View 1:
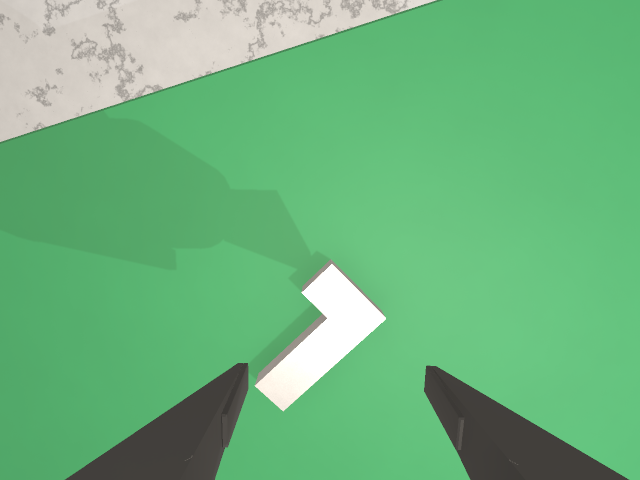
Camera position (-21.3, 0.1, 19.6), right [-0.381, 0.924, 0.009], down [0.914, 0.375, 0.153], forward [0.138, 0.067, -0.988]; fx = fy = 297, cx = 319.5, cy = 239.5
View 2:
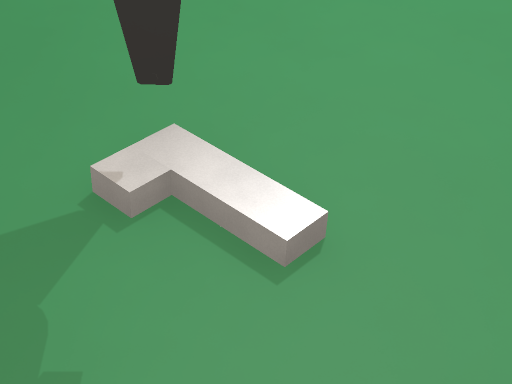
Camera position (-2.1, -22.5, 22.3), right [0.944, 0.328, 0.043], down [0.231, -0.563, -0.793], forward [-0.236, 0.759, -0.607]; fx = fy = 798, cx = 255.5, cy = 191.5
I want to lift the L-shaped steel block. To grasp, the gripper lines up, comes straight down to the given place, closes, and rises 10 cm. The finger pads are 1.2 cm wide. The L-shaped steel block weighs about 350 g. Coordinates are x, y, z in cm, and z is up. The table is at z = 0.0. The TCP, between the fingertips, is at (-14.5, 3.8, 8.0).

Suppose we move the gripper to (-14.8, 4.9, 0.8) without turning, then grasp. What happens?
It's held firmly, and lifts cleanly.

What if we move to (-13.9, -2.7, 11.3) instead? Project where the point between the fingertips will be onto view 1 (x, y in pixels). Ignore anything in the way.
(142, 385)

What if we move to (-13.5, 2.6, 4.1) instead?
(306, 342)
